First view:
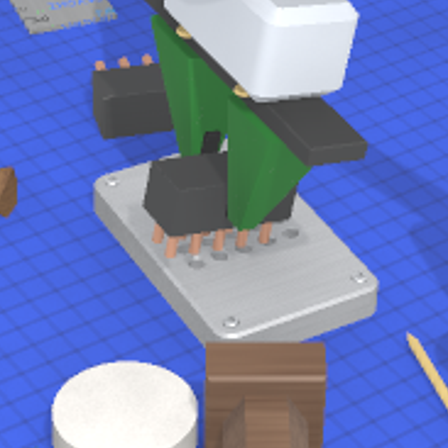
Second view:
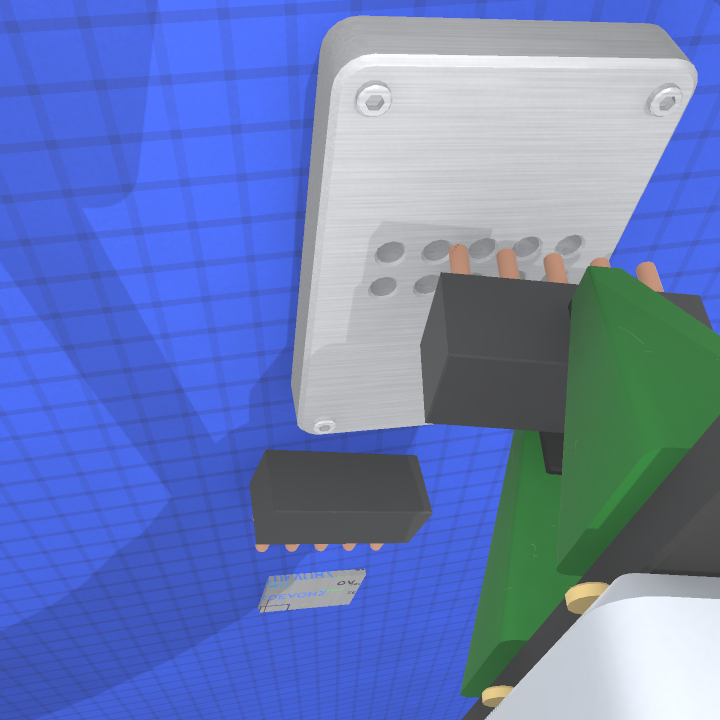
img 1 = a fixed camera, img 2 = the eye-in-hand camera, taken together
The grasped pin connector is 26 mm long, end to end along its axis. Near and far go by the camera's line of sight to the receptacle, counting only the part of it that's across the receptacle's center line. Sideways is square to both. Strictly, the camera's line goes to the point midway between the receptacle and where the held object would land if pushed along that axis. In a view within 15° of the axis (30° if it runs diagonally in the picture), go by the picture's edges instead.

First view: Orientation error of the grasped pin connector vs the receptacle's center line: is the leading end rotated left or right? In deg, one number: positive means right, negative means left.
-9
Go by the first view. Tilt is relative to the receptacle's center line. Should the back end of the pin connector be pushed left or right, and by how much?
Left, 9°
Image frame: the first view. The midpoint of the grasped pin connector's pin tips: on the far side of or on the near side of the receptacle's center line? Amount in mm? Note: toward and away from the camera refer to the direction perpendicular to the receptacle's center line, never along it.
6.8 mm to the near side
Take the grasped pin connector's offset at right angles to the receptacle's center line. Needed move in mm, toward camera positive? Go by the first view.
-6.8 mm
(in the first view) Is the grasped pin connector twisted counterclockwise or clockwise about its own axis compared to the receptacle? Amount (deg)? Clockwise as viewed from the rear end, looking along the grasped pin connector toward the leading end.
0°
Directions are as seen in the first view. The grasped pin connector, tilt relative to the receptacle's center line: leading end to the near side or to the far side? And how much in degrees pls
6° to the near side
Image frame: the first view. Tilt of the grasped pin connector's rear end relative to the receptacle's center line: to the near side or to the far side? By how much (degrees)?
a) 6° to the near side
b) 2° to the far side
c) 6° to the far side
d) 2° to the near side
c
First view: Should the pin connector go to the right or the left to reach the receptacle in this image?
The right
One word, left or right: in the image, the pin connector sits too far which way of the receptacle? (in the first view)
left
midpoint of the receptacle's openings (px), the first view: [237, 240]
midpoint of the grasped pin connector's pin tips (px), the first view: [210, 240]
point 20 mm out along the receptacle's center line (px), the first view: [239, 187]
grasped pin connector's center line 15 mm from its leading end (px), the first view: [220, 198]
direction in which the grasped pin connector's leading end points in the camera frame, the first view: [-0.23, 0.86, 0.46]
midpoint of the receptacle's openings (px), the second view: [477, 267]
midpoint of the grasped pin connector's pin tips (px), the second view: [545, 276]
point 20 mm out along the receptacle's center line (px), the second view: [512, 356]
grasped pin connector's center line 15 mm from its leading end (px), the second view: [559, 344]
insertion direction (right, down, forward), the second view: [-0.19, -0.77, 0.61]
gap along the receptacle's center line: 5.0 mm
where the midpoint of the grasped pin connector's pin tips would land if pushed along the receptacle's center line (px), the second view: [535, 256]
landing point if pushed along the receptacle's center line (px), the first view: [210, 253]
